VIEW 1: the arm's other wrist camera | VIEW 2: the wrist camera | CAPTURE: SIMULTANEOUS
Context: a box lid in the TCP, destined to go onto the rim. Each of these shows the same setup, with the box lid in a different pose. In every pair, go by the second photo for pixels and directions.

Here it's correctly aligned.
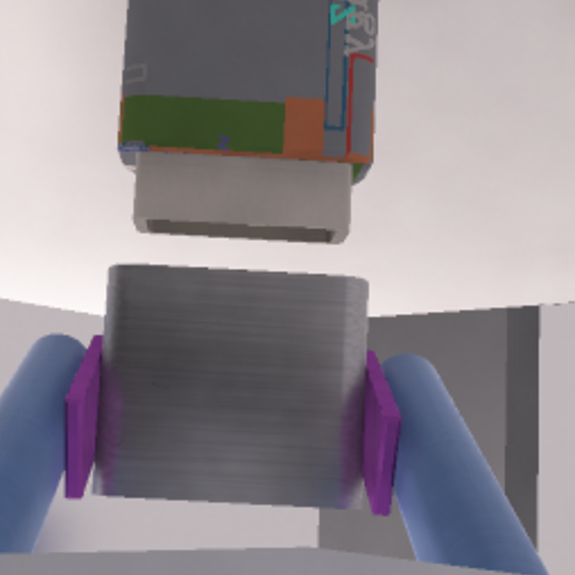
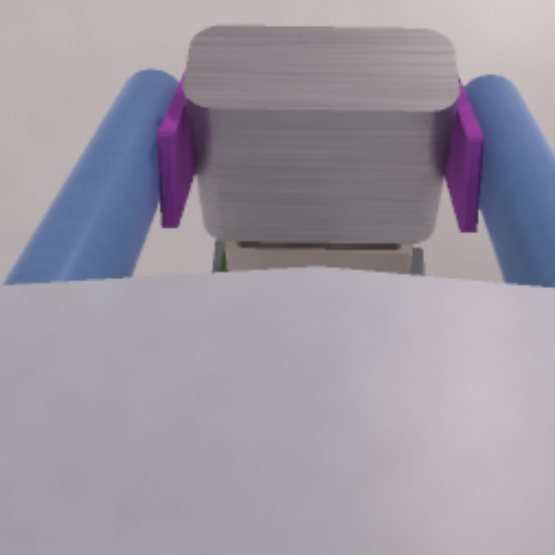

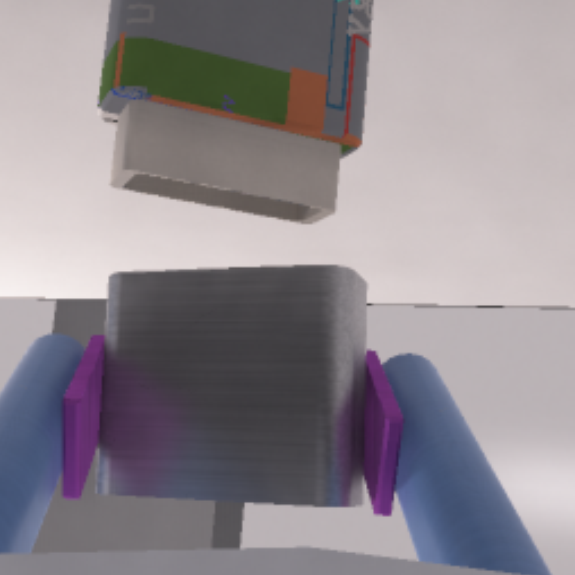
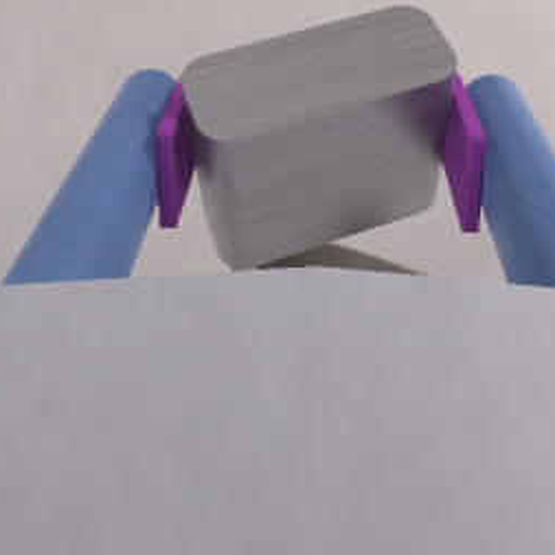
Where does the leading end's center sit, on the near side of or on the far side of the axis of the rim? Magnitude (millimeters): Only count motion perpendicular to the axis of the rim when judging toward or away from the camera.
6.4 mm to the far side

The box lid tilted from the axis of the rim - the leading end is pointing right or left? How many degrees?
3.2° right

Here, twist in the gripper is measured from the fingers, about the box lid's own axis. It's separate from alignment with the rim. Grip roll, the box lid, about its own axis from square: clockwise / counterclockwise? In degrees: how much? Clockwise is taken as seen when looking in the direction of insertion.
21.0° counterclockwise

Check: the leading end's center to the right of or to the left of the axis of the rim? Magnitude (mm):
3.5 mm left
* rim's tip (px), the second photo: [335, 269]
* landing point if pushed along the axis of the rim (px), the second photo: [318, 234]
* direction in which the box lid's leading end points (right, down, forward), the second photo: [0.00, 0.70, 0.72]

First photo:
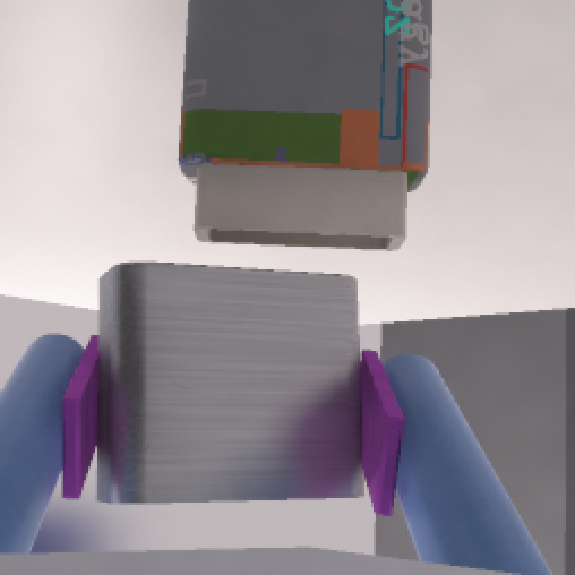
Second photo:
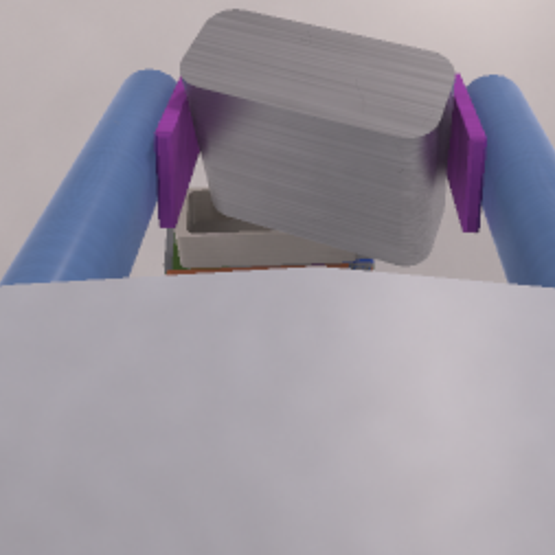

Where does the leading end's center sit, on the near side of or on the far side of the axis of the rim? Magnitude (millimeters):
3.6 mm to the near side

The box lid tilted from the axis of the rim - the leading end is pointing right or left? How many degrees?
3.8° right

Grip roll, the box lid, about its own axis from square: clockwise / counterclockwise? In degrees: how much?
19.5° clockwise

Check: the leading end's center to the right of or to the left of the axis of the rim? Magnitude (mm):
9.9 mm right
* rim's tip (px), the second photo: [267, 209]
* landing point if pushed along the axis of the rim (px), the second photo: [326, 225]
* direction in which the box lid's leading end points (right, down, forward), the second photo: [0.05, 0.70, 0.72]

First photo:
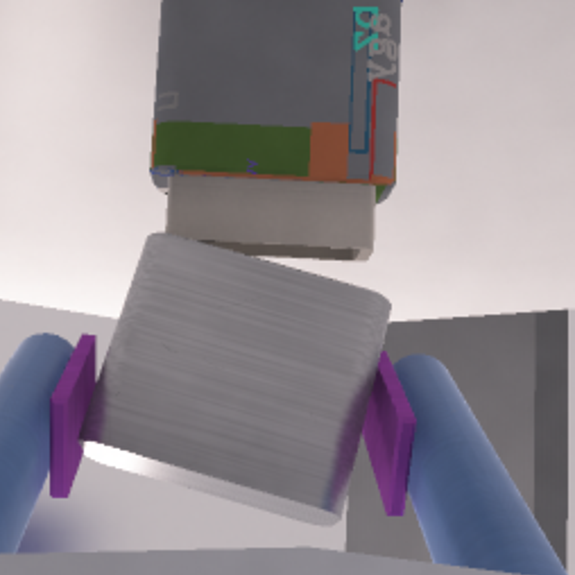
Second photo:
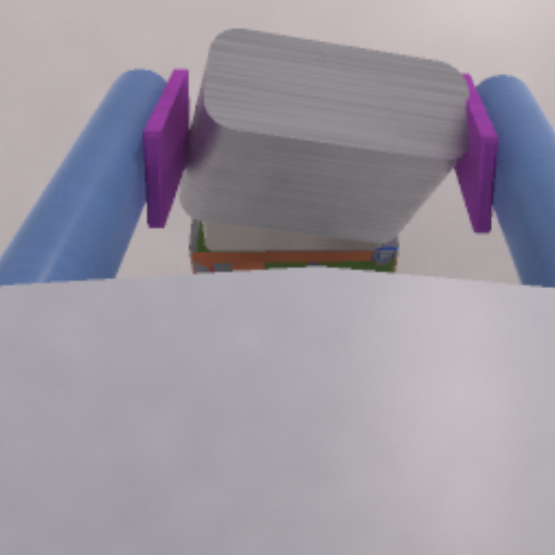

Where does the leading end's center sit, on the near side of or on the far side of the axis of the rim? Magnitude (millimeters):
2.6 mm to the near side

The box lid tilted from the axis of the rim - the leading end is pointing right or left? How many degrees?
12.4° left

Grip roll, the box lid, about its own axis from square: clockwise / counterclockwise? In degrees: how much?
1.3° clockwise

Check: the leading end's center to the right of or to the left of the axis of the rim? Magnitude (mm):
0.1 mm right
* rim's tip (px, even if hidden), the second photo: [293, 194]
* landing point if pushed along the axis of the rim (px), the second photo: [294, 206]
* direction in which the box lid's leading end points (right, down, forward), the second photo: [-0.23, 0.54, 0.81]
